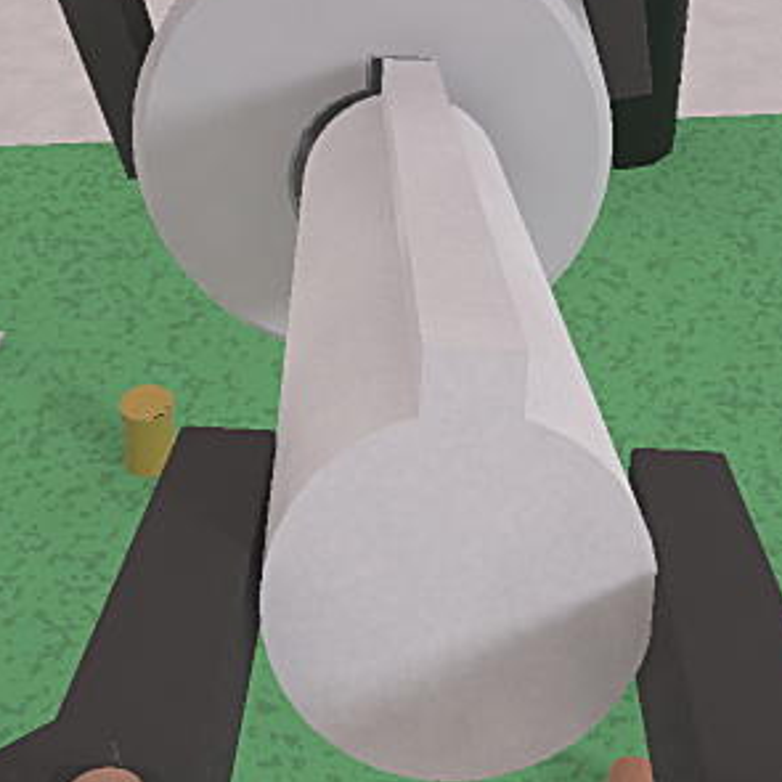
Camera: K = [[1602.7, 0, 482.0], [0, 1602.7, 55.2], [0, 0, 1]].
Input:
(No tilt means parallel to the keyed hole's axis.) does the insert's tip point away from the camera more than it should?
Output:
yes

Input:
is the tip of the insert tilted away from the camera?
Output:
yes

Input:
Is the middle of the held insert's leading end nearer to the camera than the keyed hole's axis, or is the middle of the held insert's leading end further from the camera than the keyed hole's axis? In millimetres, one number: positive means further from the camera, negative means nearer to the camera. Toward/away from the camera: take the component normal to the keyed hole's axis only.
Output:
-1.7

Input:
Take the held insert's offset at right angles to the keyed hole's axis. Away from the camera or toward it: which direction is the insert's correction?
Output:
Away from the camera.

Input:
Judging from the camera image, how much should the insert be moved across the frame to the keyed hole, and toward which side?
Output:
2.0 mm toward the left

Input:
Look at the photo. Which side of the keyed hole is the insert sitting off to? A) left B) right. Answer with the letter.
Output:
B

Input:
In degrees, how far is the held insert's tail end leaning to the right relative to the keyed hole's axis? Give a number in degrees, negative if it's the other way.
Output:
+3

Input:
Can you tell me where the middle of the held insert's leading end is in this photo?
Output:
[402, 189]

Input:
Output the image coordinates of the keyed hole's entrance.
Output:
[390, 183]

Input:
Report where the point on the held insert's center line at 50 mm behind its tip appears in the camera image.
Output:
[416, 288]

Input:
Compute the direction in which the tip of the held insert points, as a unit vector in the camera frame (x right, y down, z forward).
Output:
[-0.08, -0.17, 0.98]

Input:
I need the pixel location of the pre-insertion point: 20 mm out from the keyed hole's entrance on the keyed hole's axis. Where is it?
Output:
[385, 234]

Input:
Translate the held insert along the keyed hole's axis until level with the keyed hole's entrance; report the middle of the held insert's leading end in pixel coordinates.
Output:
[404, 174]
